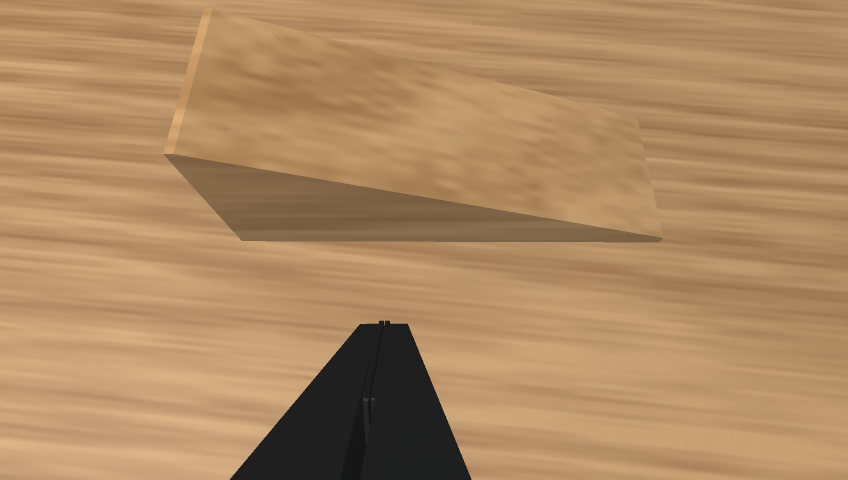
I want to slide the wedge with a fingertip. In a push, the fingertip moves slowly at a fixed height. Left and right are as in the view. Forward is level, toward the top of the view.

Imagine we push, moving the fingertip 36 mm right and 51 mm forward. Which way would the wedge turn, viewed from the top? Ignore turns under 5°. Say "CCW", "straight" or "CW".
CCW
